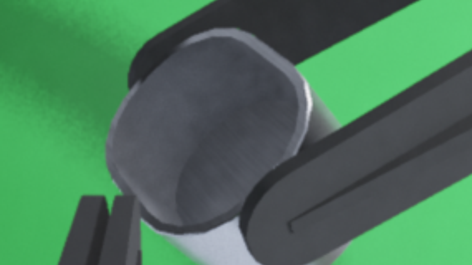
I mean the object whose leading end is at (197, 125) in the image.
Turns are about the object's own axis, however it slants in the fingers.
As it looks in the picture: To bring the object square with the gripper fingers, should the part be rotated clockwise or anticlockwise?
Clockwise
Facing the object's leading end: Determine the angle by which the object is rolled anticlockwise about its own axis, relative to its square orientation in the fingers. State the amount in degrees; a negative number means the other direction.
2.6
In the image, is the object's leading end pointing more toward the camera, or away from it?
Toward
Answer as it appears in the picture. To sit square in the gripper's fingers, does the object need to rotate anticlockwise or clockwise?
Clockwise
